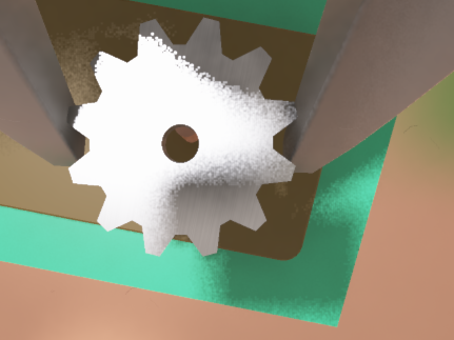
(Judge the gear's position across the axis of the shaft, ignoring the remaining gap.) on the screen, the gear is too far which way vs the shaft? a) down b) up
a
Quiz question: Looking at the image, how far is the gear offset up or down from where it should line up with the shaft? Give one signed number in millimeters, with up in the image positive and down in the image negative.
-5 mm
